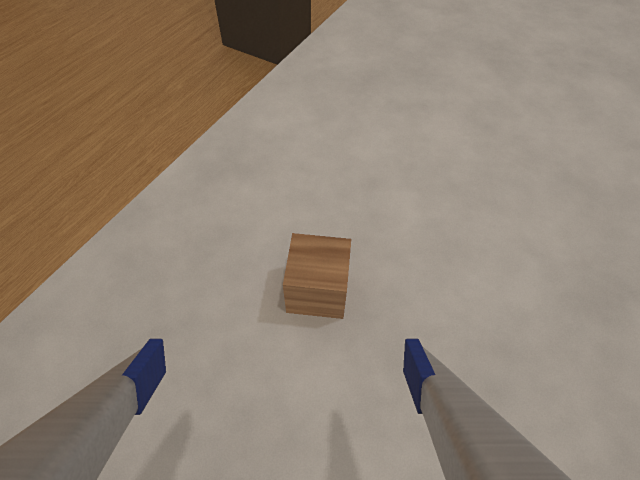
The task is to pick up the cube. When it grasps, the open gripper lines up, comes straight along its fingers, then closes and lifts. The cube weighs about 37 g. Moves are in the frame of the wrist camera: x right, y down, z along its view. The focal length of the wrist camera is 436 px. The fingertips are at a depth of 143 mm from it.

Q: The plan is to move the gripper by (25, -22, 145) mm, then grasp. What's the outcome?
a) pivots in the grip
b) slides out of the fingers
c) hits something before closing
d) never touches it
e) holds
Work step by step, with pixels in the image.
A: Open fingertips: (281, 264) and (399, 264)
Their height above the table: 29 mm
Way in: clear.
The fingers overlap it by 21 mm from their tips.
Width at the pads: 39 mm
Once gripped, the pads press on it head-on.
Weight: about 37 g
Center of mass: (318, 276)
The pads can hold that.
Answer: e
